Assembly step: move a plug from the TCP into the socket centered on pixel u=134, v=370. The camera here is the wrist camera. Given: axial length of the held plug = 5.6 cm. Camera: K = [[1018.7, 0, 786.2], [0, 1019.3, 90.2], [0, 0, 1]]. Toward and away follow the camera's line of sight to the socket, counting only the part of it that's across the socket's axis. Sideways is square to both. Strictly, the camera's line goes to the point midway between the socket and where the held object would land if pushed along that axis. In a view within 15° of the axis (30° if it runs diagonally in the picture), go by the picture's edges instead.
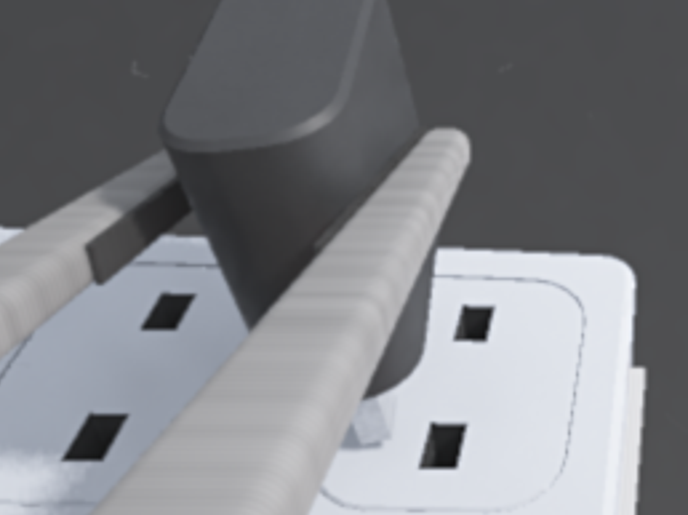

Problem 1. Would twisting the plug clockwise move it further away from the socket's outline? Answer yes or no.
No

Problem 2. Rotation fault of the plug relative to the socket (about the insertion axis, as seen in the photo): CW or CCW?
CCW

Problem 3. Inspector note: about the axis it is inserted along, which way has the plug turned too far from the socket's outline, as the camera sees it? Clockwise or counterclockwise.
counterclockwise

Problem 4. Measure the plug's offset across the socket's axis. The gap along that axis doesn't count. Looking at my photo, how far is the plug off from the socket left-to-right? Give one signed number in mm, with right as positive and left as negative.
+31.2 mm

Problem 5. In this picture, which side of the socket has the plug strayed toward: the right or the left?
It has strayed toward the right.

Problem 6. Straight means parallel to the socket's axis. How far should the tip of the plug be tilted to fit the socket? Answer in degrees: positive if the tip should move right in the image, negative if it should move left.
-6°

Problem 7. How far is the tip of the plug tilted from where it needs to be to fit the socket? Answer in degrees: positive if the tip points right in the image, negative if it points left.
+6°

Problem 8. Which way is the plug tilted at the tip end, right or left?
Right

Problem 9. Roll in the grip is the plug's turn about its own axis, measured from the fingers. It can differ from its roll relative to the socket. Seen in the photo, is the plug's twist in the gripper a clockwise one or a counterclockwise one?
It's a counterclockwise twist.
